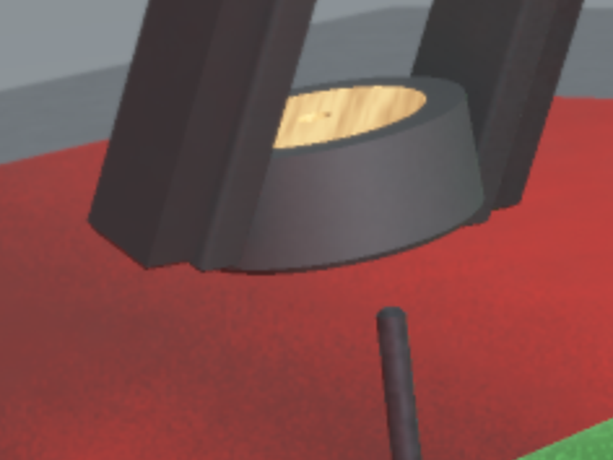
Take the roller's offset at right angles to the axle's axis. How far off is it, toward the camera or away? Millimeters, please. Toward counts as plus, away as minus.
-5 mm

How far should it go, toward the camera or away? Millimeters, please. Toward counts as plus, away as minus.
+5 mm

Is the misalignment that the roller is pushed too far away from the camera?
Yes

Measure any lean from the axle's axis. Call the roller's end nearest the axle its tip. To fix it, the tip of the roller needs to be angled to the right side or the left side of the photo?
It needs to be angled to the left side.

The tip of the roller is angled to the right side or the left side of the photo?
It is angled to the right side.

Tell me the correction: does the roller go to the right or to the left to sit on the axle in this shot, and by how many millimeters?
To the right, 5 millimeters

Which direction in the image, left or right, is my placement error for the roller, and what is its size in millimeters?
Left, 5 mm

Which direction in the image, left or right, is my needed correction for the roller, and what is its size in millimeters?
Right, 5 mm

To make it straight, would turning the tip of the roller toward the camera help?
Yes
